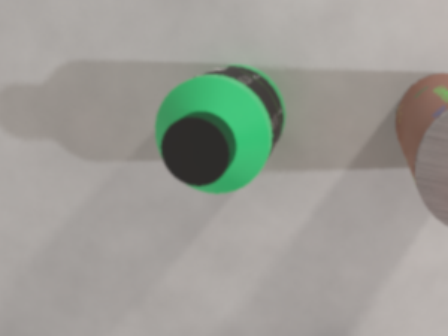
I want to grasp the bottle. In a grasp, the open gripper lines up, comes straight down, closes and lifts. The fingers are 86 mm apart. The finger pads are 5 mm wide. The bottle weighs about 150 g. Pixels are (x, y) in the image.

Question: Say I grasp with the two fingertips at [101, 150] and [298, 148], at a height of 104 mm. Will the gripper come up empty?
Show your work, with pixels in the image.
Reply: Way in: clear.
The fingers overlap it by 18 mm from their tips.
Width at the pads: 27 mm
Once gripped, the pads press on it head-on.
Weight: about 150 g
Center of mass: [225, 126], 2 mm horizontally from the middle of where it's gripped
The pads can hold that.
Answer: No.
